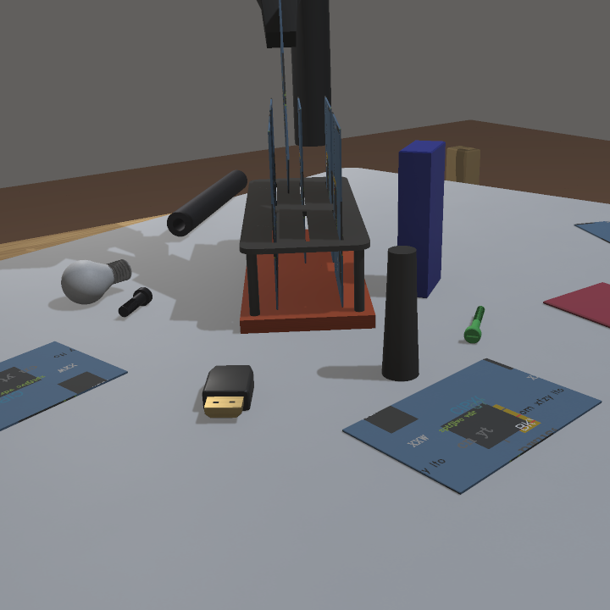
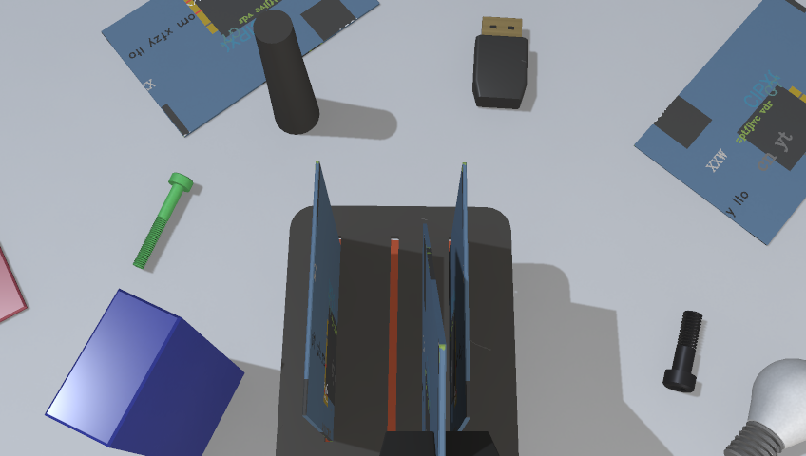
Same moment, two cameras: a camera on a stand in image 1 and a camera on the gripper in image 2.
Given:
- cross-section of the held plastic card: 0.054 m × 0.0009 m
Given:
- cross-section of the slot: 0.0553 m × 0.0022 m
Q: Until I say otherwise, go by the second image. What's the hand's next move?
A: Tilt the held plastic card's top 30.0 deg toward the top of the picture, pivoting on its leading end. Shift the held plastic card 0.8 cm to the left and 0.5 cm toward the top of the picture. Then guide it straight in.
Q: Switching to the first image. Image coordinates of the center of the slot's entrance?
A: x=306, y=225
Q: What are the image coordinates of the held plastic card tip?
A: x=288, y=177
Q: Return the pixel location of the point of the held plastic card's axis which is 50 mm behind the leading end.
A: x=283, y=82
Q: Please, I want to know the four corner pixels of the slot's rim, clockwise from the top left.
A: x=302, y=211, x=306, y=211, x=310, y=241, x=305, y=241
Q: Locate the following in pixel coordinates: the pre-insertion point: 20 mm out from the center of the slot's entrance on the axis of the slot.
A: x=304, y=186
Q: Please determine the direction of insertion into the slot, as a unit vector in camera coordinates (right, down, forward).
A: [0.03, 0.93, 0.37]
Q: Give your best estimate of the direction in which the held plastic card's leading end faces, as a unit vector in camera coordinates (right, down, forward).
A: [0.05, 0.99, -0.15]
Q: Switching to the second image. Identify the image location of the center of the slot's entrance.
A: x=393, y=334
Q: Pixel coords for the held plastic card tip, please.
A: x=424, y=336
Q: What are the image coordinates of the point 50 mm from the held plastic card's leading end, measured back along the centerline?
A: x=431, y=425
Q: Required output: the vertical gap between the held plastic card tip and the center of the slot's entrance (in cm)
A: 2.3 cm
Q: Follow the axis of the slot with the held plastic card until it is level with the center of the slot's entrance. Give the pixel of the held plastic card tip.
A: x=422, y=354
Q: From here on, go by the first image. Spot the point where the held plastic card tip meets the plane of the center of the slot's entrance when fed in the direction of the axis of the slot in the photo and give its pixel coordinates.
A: x=290, y=223
